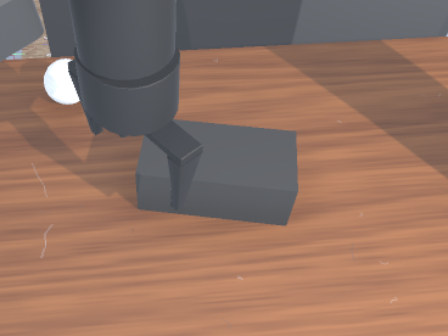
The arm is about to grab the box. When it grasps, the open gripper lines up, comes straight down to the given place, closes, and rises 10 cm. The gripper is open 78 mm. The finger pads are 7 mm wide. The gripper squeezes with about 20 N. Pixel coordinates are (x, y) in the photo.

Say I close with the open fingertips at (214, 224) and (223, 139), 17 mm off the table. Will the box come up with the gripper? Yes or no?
Yes
